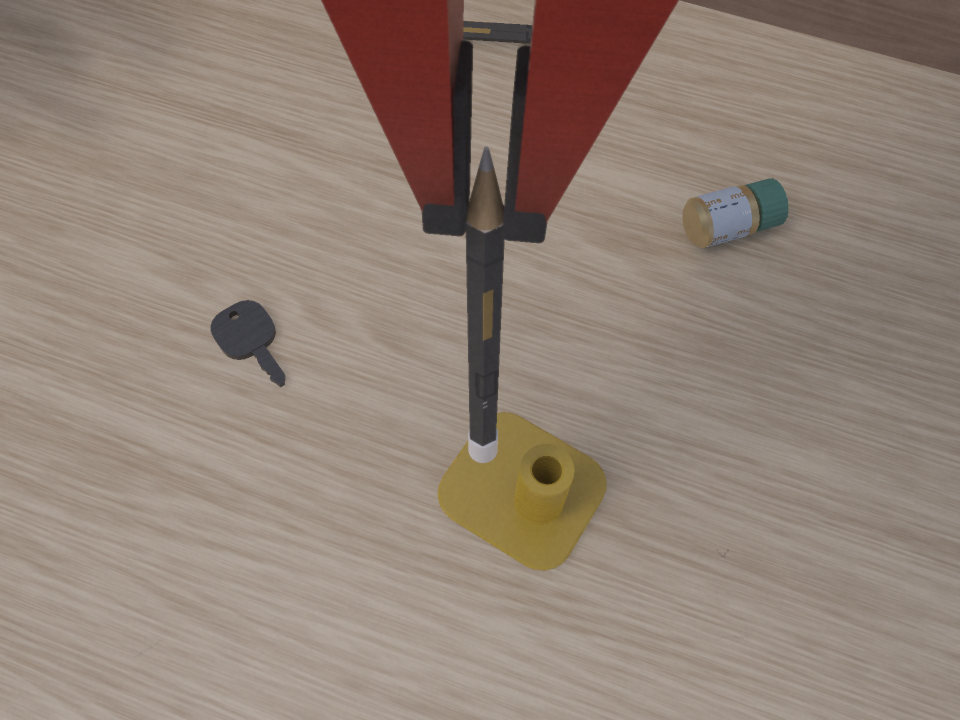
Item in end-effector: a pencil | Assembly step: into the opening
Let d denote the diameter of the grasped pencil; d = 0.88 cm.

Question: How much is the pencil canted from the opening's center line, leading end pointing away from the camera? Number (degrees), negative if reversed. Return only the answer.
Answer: -2

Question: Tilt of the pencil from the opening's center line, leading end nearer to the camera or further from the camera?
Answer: nearer

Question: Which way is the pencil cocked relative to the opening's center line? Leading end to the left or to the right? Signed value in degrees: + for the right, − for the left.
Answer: 2

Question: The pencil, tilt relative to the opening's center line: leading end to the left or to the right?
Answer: right

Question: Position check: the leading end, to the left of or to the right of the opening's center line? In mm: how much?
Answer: 21.0 mm left

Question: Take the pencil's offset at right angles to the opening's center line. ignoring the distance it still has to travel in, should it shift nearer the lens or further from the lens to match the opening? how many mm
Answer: further from the lens, 7.5 mm
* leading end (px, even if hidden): x=482, y=450
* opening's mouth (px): x=547, y=469
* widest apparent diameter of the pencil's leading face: 22 px
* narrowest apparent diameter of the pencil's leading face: 20 px
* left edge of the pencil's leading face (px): x=472, y=449
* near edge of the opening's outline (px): x=545, y=483
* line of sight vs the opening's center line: 21 degrees
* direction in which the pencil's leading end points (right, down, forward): [0.00, 0.49, 0.87]
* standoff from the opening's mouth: 26.0 mm
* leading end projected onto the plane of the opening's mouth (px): x=480, y=479
